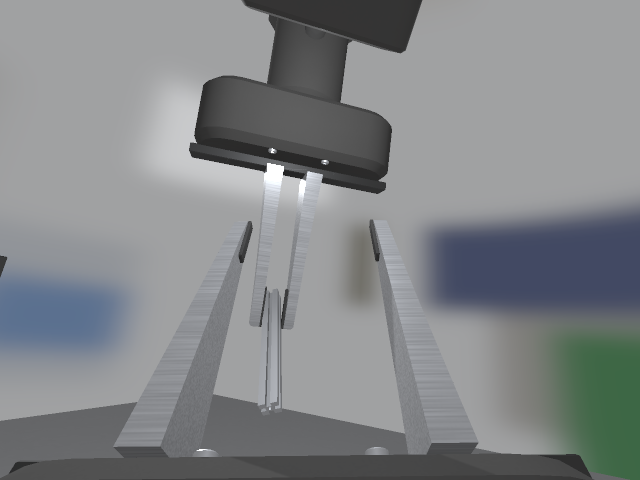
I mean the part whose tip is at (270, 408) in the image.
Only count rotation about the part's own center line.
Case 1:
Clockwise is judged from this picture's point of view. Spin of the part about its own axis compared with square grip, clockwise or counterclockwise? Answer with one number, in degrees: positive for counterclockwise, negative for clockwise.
+25
